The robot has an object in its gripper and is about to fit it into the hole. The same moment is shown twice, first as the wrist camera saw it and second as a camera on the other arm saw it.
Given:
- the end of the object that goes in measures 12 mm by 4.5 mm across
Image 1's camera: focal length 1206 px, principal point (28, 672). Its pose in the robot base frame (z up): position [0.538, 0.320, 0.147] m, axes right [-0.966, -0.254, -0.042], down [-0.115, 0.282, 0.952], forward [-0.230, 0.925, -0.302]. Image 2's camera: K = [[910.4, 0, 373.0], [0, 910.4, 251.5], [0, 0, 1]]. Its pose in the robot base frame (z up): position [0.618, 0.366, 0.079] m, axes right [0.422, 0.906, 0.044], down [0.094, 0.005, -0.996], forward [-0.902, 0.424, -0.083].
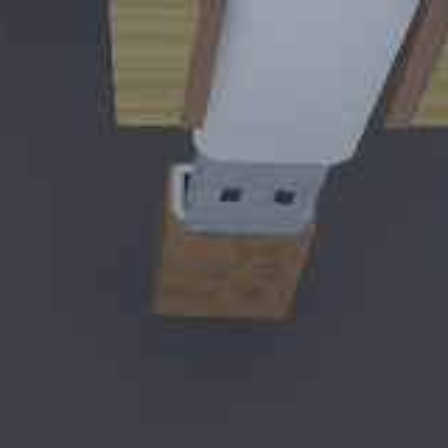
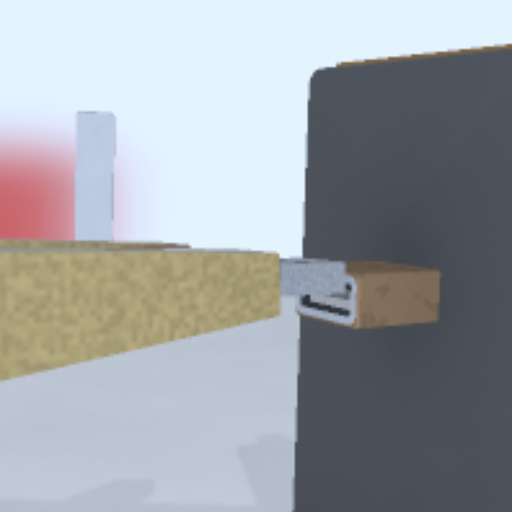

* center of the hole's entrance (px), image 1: (242, 194)
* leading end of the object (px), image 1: (243, 215)
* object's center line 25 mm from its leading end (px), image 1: (309, 18)
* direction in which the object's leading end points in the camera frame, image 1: [-0.05, 0.30, 0.95]
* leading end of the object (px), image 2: (323, 274)
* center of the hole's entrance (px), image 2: (325, 295)
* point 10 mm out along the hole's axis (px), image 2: (268, 298)
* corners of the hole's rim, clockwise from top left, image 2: (301, 274), (351, 283), (350, 317), (300, 305)
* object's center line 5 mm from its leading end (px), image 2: (294, 275)
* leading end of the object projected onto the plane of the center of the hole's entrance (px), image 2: (325, 274)
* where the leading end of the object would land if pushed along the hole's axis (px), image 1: (242, 218)
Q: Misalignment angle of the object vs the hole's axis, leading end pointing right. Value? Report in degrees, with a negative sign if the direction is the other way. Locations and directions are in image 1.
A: -3
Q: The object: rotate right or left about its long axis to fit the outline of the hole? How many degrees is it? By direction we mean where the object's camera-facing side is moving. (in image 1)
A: left, 2°
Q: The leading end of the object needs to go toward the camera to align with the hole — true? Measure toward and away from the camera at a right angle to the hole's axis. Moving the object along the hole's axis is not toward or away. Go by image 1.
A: no
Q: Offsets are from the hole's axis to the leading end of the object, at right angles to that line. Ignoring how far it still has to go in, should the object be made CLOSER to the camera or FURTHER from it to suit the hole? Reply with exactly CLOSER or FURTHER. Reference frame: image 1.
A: FURTHER
